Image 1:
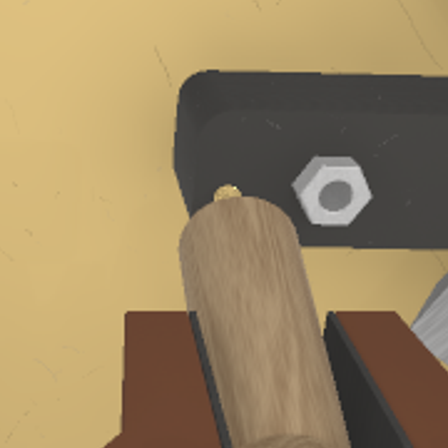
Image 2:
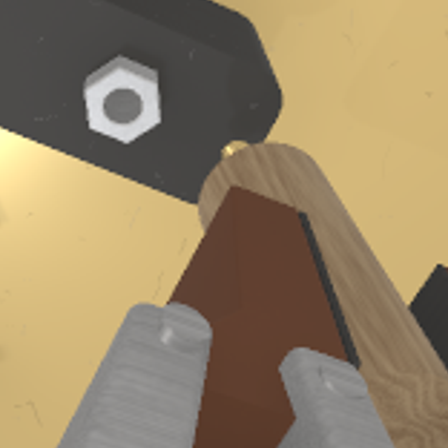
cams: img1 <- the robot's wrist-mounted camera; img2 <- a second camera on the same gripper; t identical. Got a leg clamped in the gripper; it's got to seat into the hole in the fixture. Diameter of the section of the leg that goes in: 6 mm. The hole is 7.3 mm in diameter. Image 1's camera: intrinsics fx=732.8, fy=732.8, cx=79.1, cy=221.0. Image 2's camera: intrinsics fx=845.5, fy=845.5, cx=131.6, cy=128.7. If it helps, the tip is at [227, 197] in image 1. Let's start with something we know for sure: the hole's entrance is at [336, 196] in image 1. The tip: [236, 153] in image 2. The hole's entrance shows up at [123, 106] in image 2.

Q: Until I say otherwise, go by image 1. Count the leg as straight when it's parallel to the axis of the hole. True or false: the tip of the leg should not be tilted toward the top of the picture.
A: True
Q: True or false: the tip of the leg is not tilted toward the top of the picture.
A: False
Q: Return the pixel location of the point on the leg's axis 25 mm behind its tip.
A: [239, 260]
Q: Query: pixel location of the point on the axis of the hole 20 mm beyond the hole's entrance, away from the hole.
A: [369, 237]
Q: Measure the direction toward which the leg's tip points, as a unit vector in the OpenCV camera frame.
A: [0.08, -0.50, 0.86]
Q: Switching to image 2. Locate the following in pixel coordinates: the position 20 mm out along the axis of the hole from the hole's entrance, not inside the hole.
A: [122, 154]
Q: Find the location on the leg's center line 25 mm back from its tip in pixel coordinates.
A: [269, 214]
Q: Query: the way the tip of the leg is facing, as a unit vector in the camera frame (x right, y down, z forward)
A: [-0.11, -0.38, 0.92]
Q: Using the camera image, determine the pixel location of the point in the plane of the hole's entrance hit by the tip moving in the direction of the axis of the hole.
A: [236, 152]
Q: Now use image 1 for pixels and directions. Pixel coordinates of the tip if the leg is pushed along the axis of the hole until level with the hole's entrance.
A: [226, 195]
